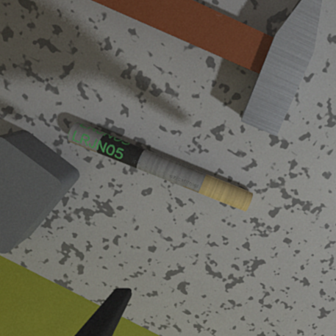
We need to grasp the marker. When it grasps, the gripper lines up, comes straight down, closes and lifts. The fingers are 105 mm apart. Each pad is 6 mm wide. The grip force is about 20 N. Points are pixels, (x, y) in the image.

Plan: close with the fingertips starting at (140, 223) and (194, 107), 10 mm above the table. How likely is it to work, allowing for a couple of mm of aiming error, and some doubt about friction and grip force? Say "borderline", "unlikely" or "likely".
borderline
